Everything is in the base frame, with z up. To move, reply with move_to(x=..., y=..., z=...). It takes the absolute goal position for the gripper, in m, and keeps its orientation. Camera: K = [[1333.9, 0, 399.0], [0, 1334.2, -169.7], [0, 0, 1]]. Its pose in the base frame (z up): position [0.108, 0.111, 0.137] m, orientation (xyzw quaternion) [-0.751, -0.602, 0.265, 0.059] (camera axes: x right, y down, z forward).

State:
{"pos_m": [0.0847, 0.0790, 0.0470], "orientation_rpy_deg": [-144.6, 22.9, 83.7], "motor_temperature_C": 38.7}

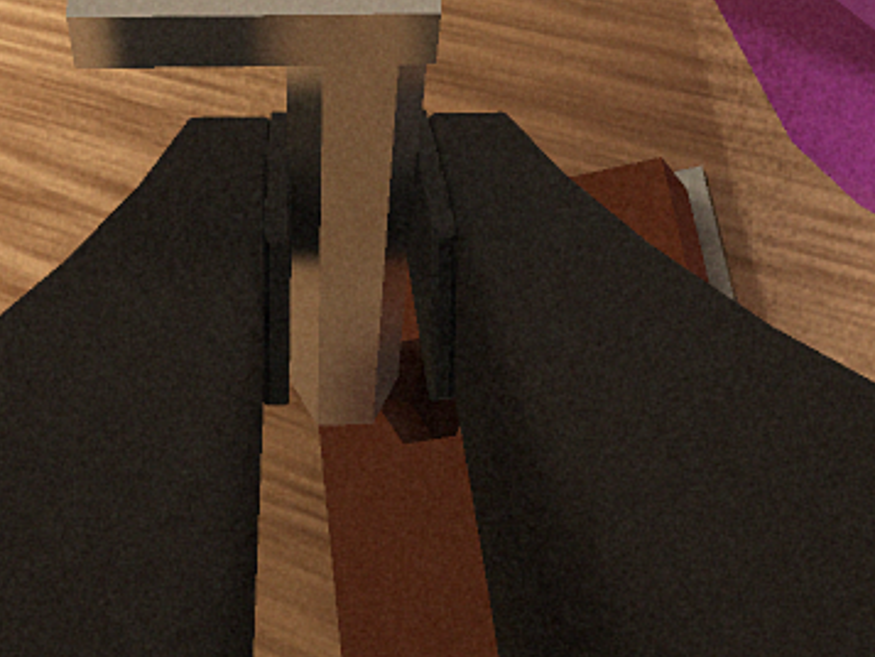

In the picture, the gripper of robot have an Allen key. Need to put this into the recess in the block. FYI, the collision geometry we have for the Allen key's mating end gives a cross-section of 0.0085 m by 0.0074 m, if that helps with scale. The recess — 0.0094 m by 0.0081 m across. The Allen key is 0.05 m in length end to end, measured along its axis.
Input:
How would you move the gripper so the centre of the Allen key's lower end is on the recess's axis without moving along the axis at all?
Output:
move_to(x=0.0852, y=0.0820, z=0.0470)
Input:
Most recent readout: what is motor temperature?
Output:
38.7 C
